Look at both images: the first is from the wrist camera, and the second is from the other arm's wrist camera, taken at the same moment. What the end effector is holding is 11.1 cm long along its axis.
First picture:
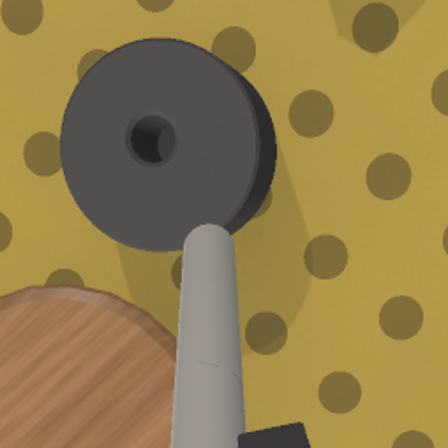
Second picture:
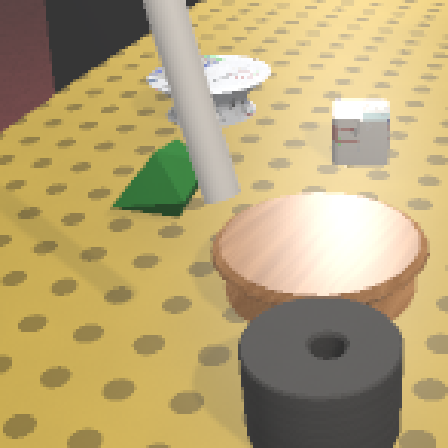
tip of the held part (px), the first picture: (209, 249)
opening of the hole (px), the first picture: (152, 138)
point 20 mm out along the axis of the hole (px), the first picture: (126, 132)
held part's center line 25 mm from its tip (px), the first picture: (209, 298)
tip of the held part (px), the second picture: (222, 196)
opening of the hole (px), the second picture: (327, 344)
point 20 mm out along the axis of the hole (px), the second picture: (326, 272)
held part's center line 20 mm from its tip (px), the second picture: (196, 111)
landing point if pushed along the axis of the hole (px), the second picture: (232, 316)
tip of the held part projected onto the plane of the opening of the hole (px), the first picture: (240, 244)
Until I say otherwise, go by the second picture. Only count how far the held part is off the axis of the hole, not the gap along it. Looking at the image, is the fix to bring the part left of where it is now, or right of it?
The fix is to bring it right.
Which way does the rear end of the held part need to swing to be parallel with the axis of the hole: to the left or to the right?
right
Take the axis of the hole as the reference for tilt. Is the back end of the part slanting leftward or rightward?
It slants leftward.
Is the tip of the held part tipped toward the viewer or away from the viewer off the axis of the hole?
toward
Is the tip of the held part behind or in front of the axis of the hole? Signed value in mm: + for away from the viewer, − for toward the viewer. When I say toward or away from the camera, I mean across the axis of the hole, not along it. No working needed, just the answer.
13.5
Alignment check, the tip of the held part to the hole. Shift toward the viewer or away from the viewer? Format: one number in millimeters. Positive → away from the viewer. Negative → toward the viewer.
-13.5
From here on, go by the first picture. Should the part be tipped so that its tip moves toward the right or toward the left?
Its tip should move toward the right.
